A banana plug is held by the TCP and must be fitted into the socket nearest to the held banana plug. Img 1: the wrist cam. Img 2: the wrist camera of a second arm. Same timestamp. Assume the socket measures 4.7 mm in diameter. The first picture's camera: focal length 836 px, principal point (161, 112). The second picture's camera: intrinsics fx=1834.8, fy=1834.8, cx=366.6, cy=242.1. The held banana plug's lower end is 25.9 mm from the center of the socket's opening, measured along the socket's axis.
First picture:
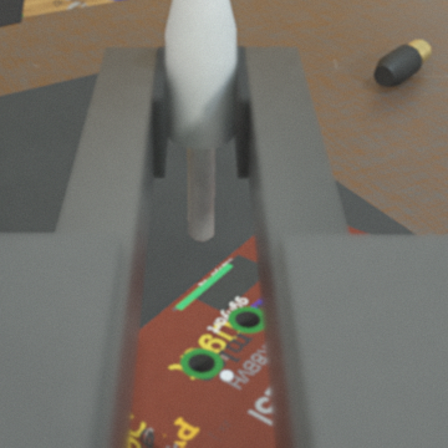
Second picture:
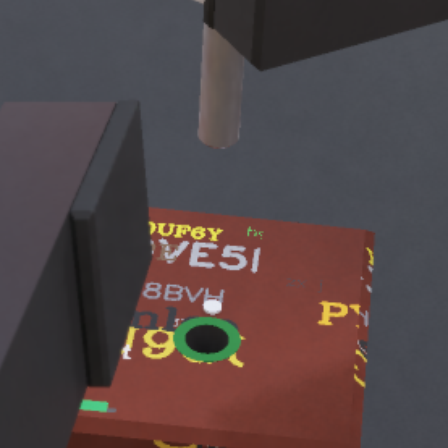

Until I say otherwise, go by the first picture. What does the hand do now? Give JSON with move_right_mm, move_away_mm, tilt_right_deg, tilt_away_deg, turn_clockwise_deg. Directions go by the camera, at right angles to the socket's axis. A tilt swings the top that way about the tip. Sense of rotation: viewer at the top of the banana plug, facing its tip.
{"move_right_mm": 0.0, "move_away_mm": 0.0, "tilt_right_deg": 0, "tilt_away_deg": 0, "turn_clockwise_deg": 0}
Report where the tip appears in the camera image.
(201, 235)
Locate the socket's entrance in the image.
(201, 363)
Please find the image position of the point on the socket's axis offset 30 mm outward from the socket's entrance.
(201, 213)
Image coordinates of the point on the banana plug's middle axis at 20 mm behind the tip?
(201, 121)
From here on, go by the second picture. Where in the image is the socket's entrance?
(207, 339)
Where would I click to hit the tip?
(218, 140)
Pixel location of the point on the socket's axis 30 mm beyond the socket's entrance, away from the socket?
(220, 105)
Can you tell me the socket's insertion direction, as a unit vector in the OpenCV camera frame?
[-0.10, 0.78, 0.61]
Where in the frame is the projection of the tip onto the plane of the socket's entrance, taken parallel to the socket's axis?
(207, 339)
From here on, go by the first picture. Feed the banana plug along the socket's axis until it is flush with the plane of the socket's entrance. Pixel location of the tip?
(201, 363)
